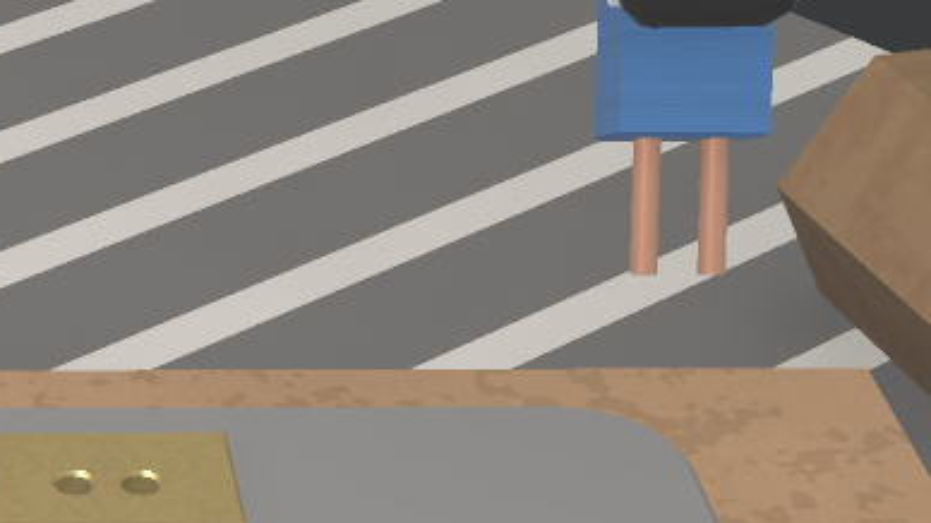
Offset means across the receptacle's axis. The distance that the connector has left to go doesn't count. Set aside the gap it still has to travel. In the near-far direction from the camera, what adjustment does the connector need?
Move it nearer the camera.
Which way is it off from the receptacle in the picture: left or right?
Right
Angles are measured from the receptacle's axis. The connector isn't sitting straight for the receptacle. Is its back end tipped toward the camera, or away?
Away
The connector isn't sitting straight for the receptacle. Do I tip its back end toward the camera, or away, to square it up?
Toward
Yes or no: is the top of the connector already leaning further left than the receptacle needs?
yes
